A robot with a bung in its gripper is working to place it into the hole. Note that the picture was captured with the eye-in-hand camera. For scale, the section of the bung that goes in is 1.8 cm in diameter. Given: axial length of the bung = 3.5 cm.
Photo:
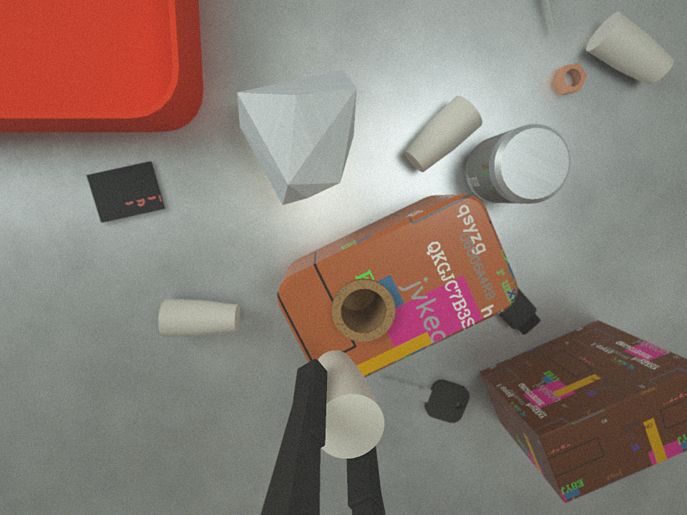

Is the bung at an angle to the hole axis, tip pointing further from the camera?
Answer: No
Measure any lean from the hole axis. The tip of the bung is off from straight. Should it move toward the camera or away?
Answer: away
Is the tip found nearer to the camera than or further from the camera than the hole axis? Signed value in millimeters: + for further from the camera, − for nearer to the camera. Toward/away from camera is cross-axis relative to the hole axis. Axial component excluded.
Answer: 11
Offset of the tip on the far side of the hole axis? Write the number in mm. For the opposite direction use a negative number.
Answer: 11
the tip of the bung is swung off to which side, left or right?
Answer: left
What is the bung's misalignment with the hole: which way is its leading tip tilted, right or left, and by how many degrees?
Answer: Left, 4 degrees
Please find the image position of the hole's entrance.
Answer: (363, 311)
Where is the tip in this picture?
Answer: (334, 368)
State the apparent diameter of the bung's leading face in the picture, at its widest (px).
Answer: 39 px
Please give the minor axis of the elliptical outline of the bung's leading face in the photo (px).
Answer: 36 px
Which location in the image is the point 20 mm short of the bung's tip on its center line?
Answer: (342, 397)
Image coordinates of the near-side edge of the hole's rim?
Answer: (359, 289)
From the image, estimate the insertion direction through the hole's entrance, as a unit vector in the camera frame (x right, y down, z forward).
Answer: [-0.05, -0.14, 0.99]
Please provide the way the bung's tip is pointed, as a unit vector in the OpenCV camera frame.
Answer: [-0.14, -0.18, 0.97]
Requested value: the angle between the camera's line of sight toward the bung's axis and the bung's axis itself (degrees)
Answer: 26°
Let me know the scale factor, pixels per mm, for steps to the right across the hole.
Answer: 2.4
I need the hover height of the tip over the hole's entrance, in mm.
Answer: 26 mm
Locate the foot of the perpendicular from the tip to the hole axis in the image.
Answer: (371, 331)
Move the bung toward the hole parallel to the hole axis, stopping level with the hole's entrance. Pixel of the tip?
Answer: (332, 343)
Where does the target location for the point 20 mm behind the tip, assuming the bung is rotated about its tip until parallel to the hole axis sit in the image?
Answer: (336, 395)
